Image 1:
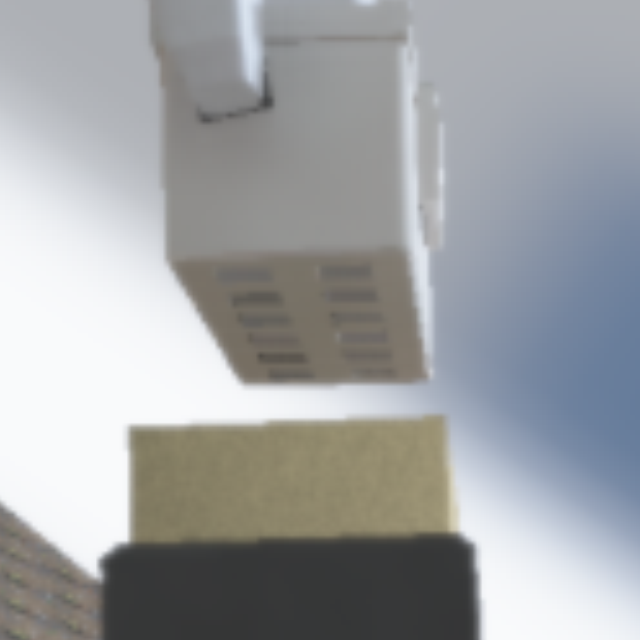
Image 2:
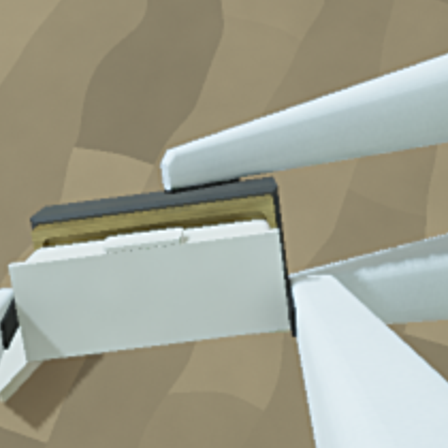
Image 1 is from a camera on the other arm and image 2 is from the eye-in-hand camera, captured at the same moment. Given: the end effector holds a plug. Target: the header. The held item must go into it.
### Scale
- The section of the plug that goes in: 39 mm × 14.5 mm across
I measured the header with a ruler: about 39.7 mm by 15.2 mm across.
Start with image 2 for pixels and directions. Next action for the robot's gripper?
It's lined up and straight, so guide it straight in.

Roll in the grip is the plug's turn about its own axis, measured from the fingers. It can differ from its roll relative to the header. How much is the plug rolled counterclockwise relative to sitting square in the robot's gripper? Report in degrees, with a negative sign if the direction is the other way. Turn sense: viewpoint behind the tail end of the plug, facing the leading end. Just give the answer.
+4.9
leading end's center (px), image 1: (315, 329)
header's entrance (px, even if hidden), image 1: (317, 477)
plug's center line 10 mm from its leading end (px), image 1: (311, 182)
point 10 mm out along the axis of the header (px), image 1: (313, 330)
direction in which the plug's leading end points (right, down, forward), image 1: [0.03, 1.00, -0.06]
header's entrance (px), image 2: (158, 266)
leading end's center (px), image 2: (156, 277)
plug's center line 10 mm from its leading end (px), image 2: (152, 290)
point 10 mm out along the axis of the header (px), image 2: (155, 278)
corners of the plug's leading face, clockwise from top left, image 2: (32, 249), (268, 218), (278, 304), (48, 333)
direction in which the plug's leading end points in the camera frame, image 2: [0.00, -0.23, 0.97]
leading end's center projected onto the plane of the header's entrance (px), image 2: (160, 265)
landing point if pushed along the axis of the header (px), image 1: (319, 477)
